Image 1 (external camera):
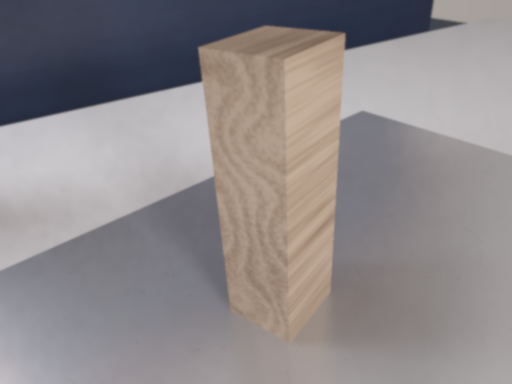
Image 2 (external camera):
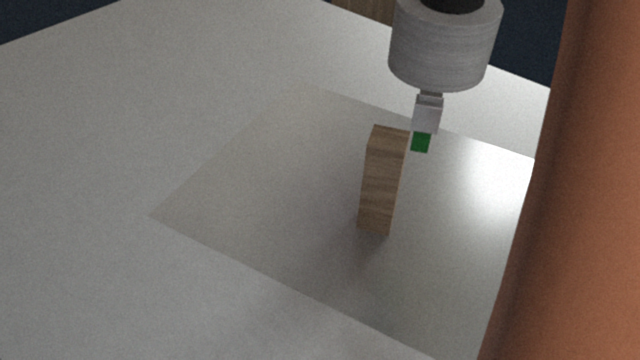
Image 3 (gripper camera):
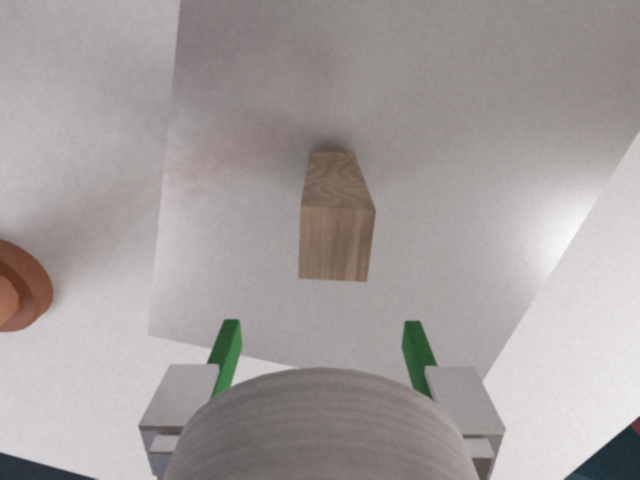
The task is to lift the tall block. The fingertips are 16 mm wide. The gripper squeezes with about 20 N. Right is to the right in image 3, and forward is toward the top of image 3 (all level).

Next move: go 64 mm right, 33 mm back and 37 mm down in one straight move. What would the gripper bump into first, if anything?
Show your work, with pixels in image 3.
Path of the gripper's tip: (322, 332) to (432, 336)
Height above the table: 155 mm to 118 mm
Nothing is in the way.
Answer: Nothing
